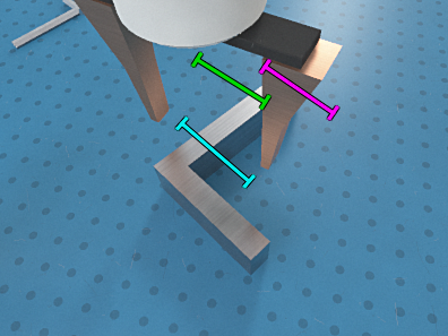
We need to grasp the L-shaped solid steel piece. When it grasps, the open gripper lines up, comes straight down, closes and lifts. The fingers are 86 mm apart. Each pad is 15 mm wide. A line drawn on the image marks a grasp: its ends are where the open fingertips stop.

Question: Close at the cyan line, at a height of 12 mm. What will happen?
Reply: It's held firmly, and lifts cleanly.
